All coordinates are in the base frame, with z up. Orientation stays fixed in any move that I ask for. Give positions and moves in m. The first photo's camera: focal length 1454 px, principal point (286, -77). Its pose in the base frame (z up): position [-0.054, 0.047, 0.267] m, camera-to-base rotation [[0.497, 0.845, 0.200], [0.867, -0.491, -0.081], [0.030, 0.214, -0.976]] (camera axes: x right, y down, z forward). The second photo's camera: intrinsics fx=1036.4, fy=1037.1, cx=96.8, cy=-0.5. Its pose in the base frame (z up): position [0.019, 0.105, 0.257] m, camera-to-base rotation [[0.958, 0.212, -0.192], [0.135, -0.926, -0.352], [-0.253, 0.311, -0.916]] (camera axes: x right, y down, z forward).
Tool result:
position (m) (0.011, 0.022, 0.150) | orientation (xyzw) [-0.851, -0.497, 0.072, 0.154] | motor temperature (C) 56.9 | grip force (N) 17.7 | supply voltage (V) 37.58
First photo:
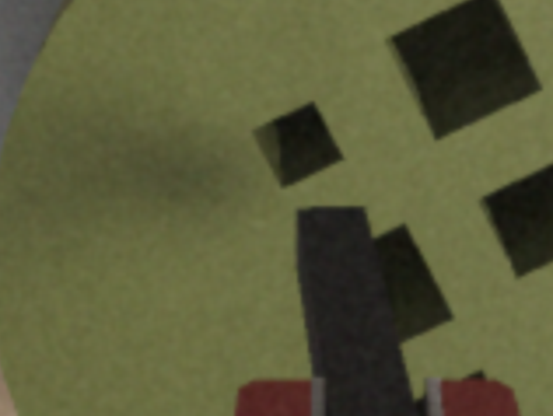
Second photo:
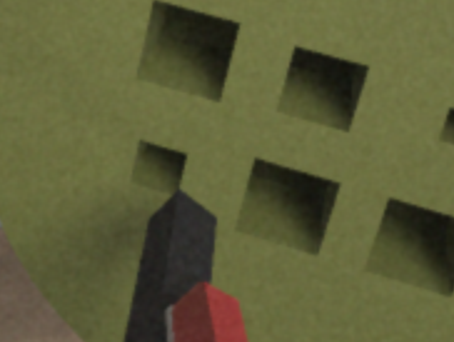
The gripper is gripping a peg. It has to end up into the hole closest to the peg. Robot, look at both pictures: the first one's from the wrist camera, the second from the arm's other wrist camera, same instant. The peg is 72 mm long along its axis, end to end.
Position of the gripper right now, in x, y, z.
(0.011, 0.022, 0.150)
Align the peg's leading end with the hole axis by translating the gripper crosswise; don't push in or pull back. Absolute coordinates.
(0.005, 0.022, 0.150)
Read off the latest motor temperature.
56.9 C
